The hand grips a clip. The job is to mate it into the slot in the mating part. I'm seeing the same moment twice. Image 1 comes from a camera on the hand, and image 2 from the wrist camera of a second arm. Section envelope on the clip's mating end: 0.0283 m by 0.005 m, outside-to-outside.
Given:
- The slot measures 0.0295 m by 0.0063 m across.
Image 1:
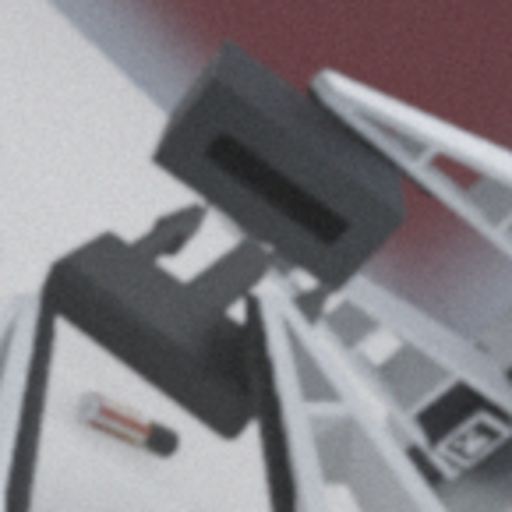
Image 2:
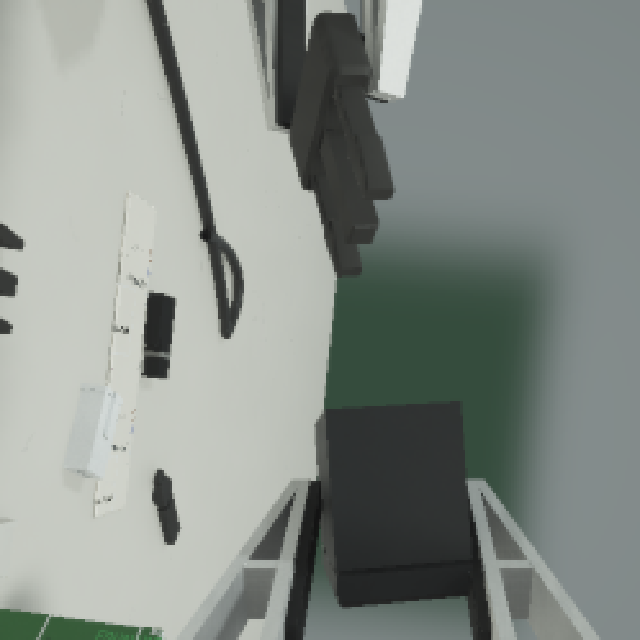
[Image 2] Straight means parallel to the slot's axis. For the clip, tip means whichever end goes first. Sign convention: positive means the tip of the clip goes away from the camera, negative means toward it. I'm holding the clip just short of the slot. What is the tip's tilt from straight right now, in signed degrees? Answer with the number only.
-18
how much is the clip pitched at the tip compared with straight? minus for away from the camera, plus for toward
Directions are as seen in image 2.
+18°
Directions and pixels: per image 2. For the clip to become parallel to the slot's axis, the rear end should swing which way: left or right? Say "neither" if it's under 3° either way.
Right
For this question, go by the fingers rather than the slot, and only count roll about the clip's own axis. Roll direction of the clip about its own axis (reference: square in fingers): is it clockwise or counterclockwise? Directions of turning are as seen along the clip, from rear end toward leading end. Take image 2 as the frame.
Clockwise
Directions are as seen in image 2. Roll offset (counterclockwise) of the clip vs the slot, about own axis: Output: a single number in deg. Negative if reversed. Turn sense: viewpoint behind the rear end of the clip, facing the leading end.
11
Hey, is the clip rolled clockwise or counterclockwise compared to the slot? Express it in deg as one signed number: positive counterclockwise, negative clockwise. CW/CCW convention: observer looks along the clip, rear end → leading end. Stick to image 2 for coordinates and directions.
11
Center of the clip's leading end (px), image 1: (255, 258)
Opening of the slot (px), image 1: (276, 189)
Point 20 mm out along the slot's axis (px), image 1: (270, 235)
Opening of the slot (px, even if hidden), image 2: (376, 414)
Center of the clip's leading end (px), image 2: (363, 236)
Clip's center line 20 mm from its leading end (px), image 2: (338, 147)
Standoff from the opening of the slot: 31.9 mm
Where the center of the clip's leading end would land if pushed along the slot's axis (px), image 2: (375, 415)
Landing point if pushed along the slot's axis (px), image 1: (267, 182)
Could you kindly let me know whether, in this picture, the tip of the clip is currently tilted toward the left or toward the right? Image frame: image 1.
The tip is tilted toward the right.
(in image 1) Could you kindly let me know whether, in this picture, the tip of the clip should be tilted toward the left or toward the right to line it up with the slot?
The tip should be tilted toward the left.
